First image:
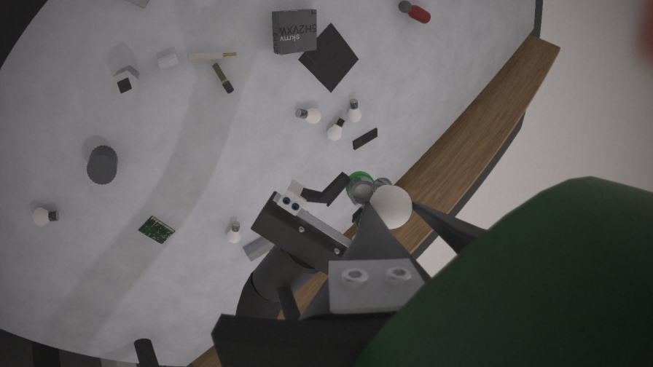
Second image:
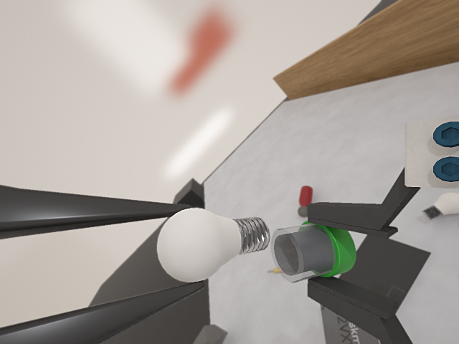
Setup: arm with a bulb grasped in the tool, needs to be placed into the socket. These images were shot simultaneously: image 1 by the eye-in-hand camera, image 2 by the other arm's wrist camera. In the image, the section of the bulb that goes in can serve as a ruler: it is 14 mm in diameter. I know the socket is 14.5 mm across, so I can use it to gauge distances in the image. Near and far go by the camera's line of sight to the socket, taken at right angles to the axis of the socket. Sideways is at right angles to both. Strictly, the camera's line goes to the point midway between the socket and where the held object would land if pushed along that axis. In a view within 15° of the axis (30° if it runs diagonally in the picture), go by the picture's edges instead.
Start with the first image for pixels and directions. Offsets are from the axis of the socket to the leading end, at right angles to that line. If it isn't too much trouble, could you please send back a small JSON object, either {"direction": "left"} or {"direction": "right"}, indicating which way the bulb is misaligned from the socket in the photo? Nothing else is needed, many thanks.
{"direction": "right"}
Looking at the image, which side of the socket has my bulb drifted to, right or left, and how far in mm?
Right, 13.1 mm
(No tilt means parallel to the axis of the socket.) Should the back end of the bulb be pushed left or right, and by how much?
Right, 6°
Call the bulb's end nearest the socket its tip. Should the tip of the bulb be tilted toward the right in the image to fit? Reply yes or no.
no
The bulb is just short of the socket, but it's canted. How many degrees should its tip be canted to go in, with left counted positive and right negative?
+6°
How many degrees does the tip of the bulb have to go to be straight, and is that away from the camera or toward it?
6°, away from the camera
